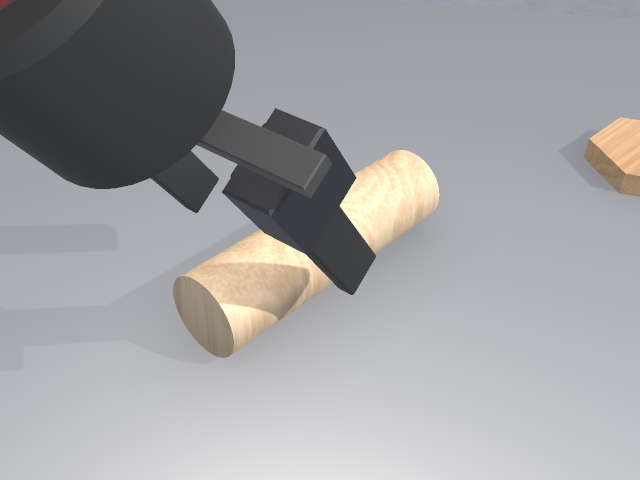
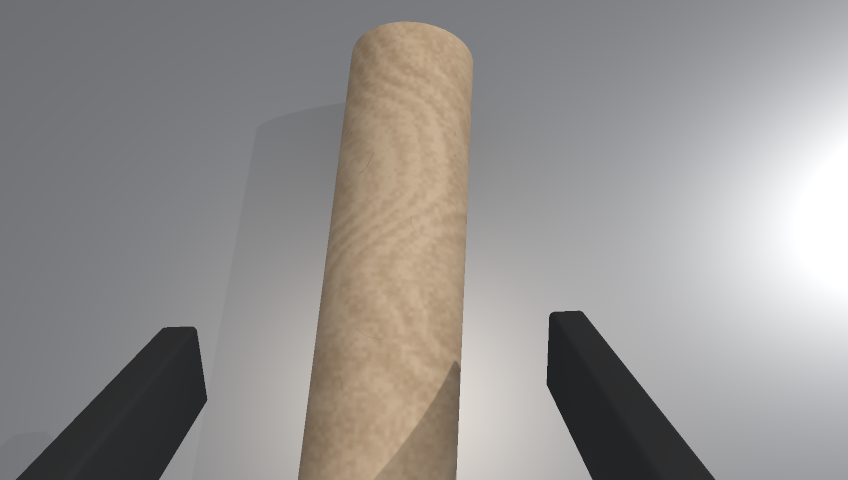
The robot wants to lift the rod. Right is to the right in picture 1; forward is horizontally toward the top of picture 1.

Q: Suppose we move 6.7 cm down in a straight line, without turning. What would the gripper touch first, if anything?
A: The table
